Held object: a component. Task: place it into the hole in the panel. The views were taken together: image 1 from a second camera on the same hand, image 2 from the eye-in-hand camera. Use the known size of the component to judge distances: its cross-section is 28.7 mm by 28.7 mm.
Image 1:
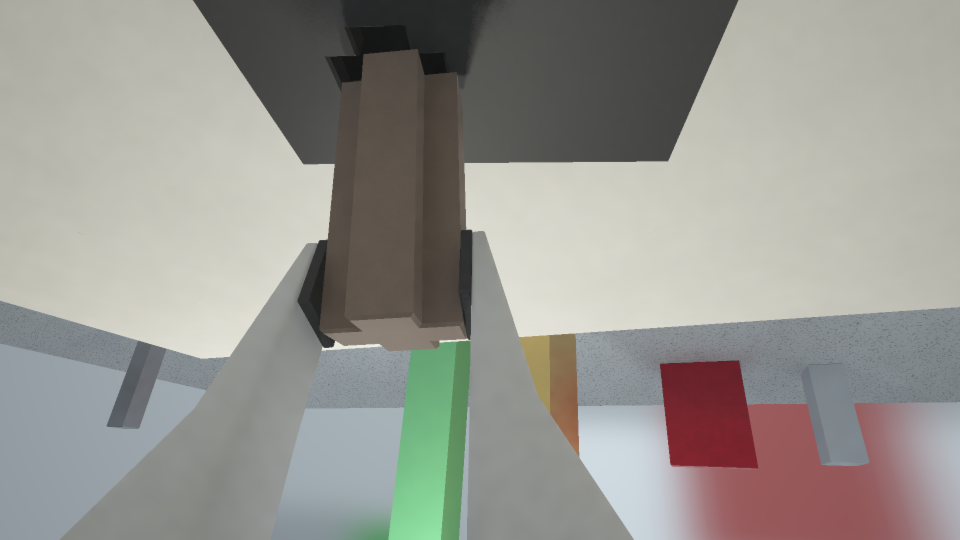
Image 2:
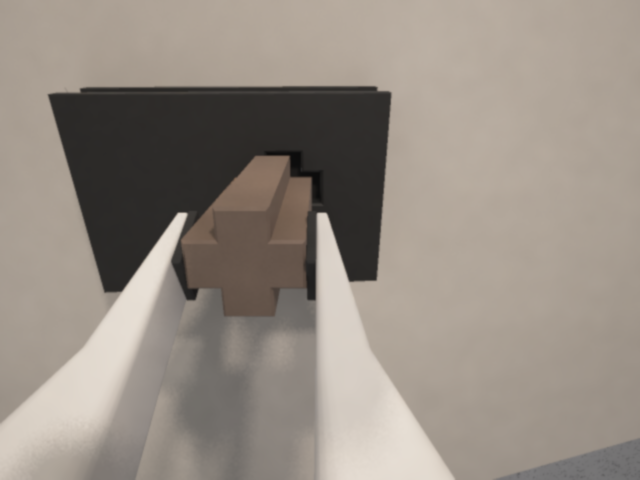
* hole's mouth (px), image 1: [392, 78]
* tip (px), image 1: [404, 93]
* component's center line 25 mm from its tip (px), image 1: [402, 175]
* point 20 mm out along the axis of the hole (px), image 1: [381, 137]
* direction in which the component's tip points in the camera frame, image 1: [-0.04, -0.93, 0.37]
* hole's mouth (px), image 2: [285, 189]
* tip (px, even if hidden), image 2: [274, 193]
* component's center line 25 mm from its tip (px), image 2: [266, 213]
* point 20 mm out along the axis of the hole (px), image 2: [285, 207]
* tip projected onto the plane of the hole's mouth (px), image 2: [274, 188]
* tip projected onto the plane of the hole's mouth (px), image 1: [407, 78]

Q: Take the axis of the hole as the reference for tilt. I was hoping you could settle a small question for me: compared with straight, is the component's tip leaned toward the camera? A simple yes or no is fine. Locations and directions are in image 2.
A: No

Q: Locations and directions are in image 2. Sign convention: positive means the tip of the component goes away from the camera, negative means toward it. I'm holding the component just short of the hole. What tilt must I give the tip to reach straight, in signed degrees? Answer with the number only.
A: -3

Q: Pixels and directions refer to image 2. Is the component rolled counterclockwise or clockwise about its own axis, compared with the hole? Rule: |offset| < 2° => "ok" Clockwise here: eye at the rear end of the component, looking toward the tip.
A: ok

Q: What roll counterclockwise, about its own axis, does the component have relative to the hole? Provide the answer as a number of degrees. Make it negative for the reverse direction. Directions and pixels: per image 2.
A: 0

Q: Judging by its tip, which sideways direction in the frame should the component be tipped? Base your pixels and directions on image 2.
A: Left

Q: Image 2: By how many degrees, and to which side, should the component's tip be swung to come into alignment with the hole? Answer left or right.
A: 5 degrees, left

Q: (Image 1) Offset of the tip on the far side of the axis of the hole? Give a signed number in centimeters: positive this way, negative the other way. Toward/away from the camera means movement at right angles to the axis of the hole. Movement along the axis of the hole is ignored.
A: -0.12

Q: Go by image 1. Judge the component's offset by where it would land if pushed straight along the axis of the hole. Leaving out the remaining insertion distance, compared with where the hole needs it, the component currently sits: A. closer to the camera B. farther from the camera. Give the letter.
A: A
